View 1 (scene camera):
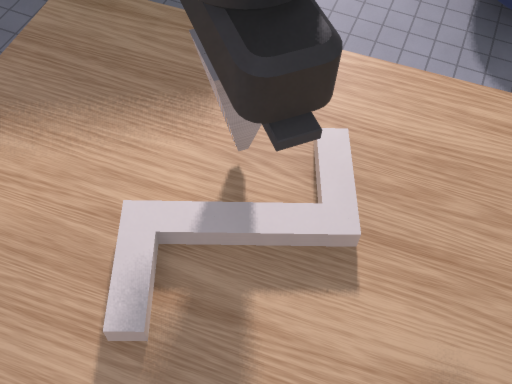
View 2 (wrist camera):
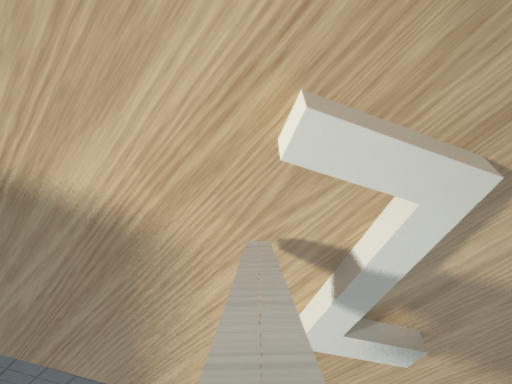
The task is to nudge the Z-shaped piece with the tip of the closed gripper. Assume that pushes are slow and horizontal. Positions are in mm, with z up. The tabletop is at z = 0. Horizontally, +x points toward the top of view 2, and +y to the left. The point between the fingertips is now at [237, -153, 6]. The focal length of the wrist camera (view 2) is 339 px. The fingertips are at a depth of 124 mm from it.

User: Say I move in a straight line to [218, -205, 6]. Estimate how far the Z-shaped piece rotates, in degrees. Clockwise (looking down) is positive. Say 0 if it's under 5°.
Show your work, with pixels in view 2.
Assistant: The push goes from [258, 244] to [385, 275].
In view 2, it goes mostly right.
The center of mass is at [370, 270].
The push's line passes through the center of mass.
Pushing right, through the center of mass, slides it with almost no turn.
Answer: 0
